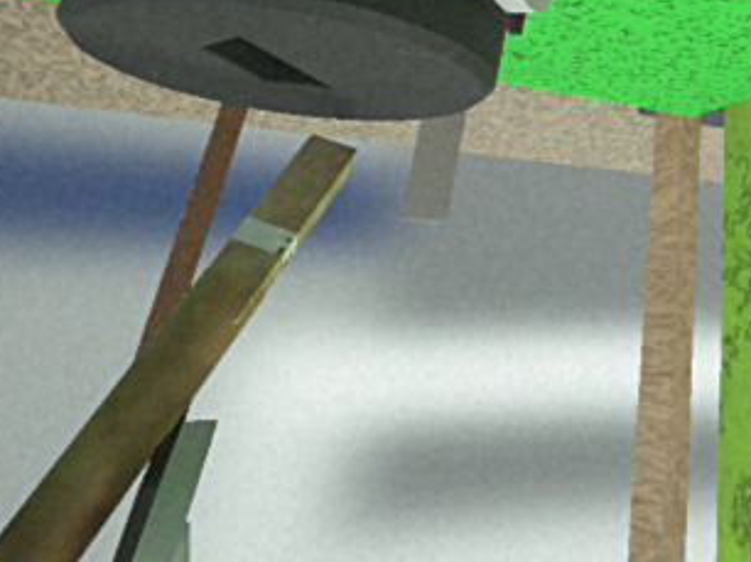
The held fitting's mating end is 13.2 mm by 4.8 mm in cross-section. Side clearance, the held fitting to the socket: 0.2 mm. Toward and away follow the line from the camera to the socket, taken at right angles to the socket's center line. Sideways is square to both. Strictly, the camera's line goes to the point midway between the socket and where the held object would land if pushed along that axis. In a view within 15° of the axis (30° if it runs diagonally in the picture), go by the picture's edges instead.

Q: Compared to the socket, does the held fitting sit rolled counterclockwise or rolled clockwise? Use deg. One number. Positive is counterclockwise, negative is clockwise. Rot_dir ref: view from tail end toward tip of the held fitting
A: -32
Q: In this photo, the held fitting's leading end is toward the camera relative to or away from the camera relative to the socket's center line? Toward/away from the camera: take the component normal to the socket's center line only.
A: away
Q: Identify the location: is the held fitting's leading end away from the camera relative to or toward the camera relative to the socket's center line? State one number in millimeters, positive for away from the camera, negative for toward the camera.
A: 14
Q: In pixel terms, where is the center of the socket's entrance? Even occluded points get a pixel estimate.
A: [263, 66]
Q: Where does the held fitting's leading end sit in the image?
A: [332, 152]
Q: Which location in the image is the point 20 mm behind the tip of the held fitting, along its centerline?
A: [185, 351]
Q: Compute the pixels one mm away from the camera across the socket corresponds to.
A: 3.2
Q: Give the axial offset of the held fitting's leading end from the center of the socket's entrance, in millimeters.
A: 4
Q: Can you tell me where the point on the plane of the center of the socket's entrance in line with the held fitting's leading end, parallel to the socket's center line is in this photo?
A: [343, 115]
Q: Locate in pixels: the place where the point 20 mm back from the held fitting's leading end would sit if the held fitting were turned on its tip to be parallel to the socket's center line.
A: [270, 364]
